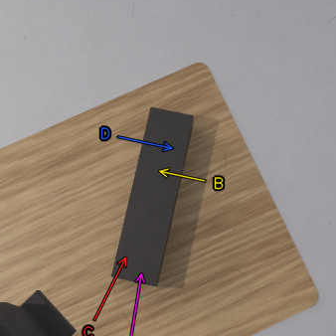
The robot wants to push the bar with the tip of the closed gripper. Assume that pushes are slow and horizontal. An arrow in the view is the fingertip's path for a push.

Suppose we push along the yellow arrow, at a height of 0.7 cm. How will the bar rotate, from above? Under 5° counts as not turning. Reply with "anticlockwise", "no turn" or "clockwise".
anticlockwise
